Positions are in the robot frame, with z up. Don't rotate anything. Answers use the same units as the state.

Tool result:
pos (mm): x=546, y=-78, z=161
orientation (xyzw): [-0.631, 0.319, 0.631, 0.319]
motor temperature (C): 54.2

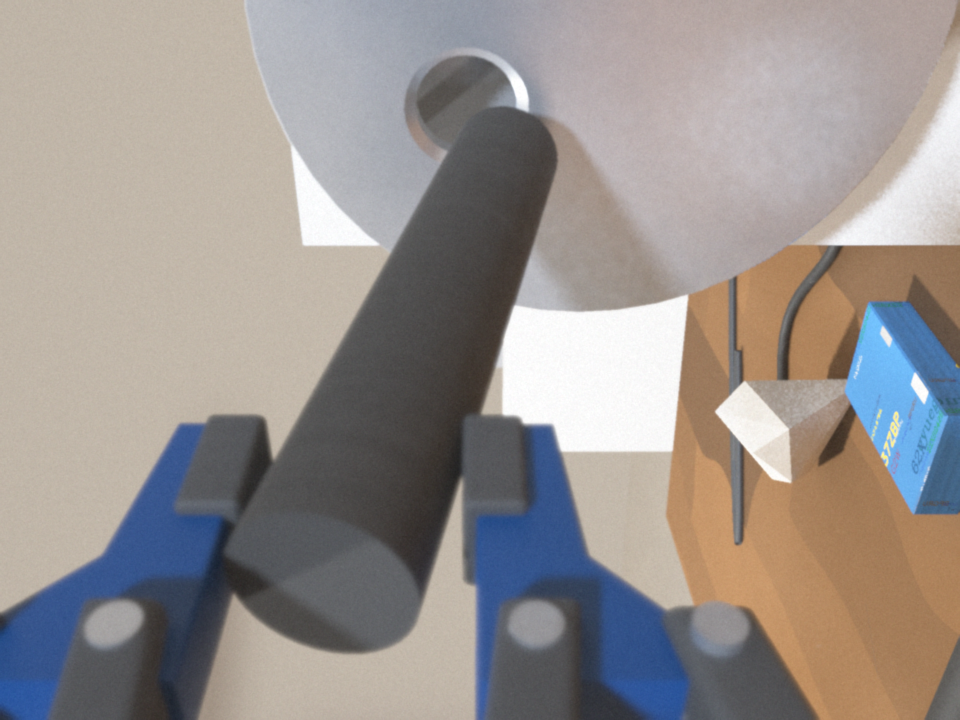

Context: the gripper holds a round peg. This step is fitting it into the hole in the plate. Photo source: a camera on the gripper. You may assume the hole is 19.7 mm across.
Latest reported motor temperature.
54.2 C
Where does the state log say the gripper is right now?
x=546, y=-78, z=161
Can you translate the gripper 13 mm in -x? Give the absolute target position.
x=533, y=-78, z=161
